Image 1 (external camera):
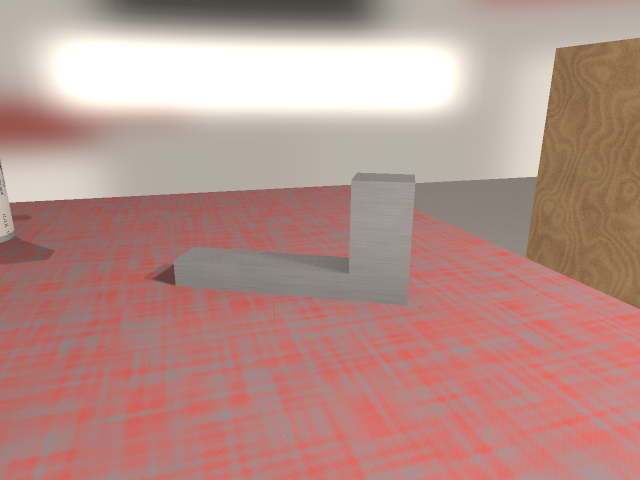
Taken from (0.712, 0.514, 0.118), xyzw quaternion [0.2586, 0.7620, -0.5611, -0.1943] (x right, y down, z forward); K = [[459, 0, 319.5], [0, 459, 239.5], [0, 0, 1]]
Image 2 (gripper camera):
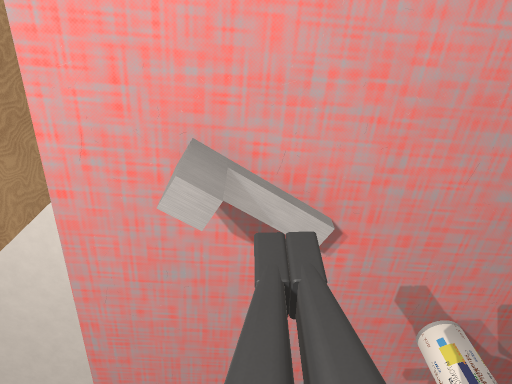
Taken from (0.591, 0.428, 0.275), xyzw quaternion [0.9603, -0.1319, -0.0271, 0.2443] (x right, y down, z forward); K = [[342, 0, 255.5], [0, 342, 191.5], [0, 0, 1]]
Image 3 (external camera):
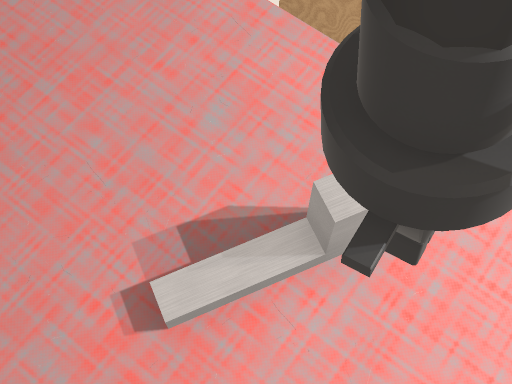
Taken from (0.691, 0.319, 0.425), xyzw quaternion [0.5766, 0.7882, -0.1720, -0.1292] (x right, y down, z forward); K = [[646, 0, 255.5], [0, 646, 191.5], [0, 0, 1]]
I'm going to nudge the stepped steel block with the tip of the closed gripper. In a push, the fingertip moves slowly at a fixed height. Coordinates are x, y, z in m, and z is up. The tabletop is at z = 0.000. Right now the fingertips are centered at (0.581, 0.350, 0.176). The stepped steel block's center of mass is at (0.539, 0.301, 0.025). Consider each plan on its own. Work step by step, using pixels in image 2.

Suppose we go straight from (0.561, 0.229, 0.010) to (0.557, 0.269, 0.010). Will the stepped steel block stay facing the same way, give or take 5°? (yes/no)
Center of mass: (233, 192)
Path: (277, 243) to (263, 209)
Looking along the push, its line passes 0.014 m right of the center of mass.
Pushing on the right turns it counterclockwise.
Answer: no

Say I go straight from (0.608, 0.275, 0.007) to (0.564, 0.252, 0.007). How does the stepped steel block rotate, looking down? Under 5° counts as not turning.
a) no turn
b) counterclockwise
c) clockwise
Center of mass: (233, 192)
Path: (317, 189) to (275, 222)
Looking along the push, its line passes 0.055 m left of the center of mass.
Pushing on the left turns it clockwise.
Answer: c

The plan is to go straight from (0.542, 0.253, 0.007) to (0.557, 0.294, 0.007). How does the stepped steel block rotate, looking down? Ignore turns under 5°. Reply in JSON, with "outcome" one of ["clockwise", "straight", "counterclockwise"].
Center of mass: (233, 192)
Path: (251, 226) to (255, 185)
Looking along the push, its line passes 0.019 m right of the center of mass.
Pushing on the right turns it counterclockwise.
Answer: {"outcome": "counterclockwise"}
